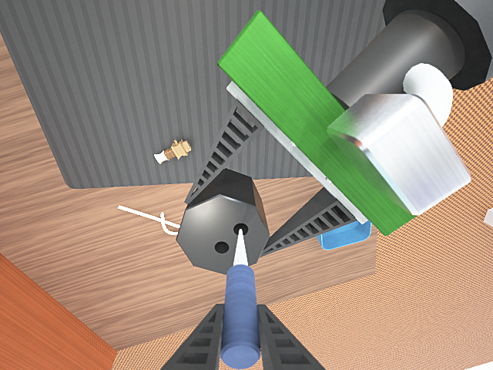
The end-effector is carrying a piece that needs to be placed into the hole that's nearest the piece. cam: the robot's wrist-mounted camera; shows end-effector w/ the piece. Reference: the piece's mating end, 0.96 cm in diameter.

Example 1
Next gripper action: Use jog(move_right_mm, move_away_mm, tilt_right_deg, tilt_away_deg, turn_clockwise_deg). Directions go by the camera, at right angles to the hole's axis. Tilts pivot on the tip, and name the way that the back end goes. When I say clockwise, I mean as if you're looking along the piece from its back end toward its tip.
jog(0.2, 0.0, 0, 0, 0)
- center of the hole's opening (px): (240, 229)
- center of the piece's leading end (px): (240, 230)
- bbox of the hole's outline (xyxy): [233, 223, 248, 235]
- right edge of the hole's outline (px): (248, 229)
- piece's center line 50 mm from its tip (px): (240, 283)
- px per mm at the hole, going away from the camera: 1.2
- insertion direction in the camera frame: [-0.03, -0.35, 0.94]
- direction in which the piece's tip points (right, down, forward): [-0.03, -0.35, 0.94]
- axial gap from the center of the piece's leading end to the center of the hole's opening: 1.0 mm
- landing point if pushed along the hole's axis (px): (240, 229)
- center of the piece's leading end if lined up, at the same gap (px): (240, 230)
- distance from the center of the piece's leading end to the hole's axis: 0.2 mm
